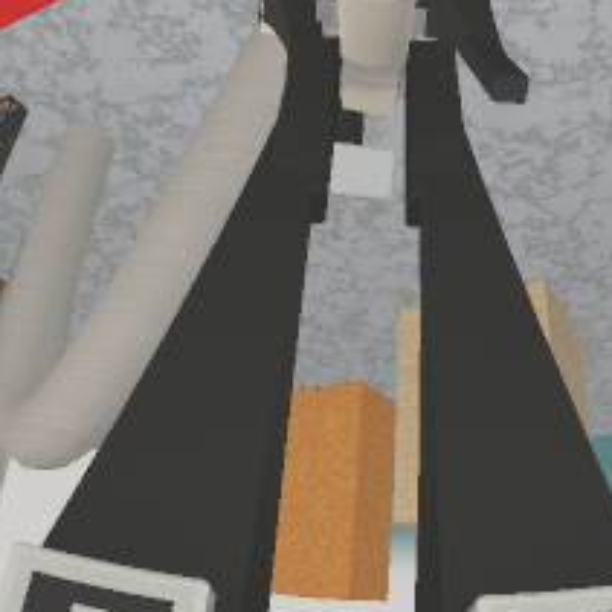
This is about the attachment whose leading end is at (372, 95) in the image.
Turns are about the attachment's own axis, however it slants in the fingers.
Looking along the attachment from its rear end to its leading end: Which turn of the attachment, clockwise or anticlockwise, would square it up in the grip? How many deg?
anticlockwise, 8 deg
